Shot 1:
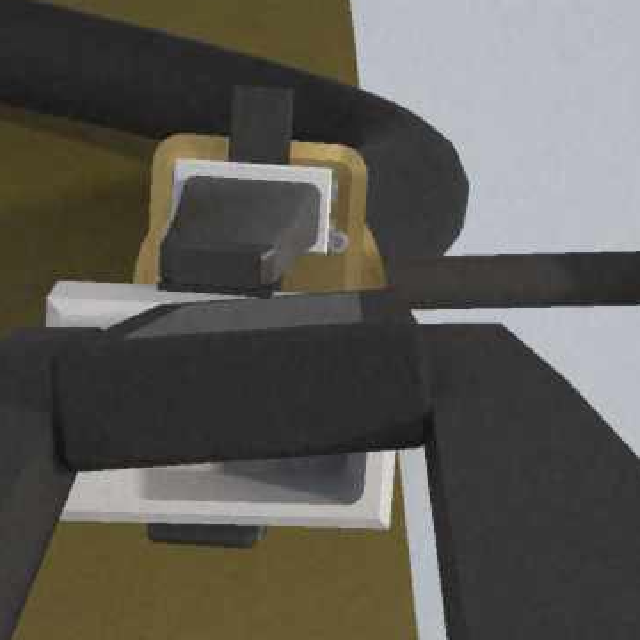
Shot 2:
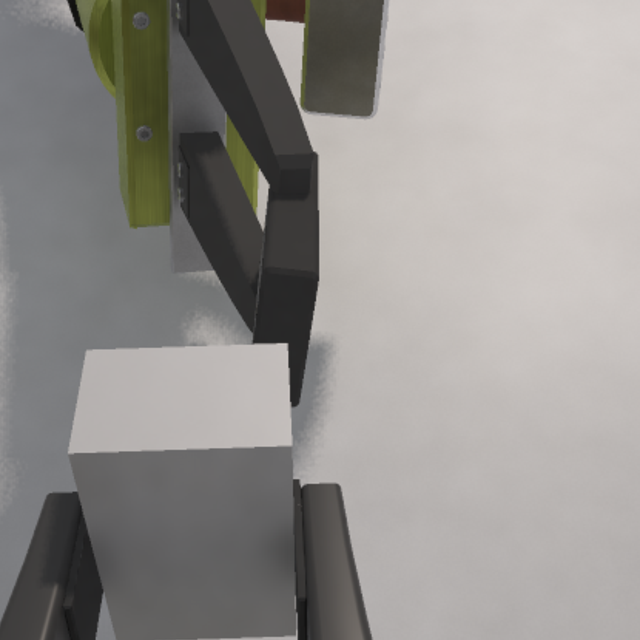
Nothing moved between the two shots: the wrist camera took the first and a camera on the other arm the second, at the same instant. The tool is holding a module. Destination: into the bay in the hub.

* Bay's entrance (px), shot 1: [250, 459]
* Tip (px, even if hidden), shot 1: [278, 337]
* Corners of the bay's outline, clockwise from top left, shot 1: [133, 411], [369, 420], [363, 505], [129, 499]
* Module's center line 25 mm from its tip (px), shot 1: [265, 359]
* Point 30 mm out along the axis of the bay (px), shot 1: [268, 521]
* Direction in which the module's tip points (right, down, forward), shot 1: [0.01, -0.10, 1.00]
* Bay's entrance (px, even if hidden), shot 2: [166, 429]
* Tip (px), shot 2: [281, 343]
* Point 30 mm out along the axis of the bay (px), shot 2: [175, 313]
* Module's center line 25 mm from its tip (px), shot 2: [285, 274]
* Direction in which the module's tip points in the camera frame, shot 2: [-0.03, 0.57, -0.82]
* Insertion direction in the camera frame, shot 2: [0.03, 0.68, -0.73]
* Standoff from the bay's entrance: 20 mm
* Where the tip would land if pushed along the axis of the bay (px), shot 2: [284, 422]
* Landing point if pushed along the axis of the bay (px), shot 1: [265, 315]
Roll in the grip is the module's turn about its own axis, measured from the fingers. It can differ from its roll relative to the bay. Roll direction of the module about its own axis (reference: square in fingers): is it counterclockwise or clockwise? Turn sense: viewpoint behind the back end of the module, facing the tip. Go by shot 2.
Counterclockwise
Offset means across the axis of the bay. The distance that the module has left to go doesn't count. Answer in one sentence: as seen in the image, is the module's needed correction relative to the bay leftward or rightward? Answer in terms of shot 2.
Its needed correction is leftward.
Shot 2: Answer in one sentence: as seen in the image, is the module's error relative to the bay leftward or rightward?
Its error is rightward.
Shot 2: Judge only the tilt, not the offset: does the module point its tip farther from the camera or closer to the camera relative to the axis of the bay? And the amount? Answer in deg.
8° closer
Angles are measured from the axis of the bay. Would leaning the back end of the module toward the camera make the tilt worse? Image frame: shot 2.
No
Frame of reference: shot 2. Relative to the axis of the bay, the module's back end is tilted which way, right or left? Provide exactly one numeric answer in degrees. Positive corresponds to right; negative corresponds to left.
4
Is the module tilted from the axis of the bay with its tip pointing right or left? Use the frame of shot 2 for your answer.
Left
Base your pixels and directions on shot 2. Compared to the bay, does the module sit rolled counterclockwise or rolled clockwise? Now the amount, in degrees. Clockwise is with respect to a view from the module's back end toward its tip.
8° counterclockwise
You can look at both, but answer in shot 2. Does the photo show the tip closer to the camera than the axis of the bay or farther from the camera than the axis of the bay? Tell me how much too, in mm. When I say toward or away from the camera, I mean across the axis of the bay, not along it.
2 mm closer
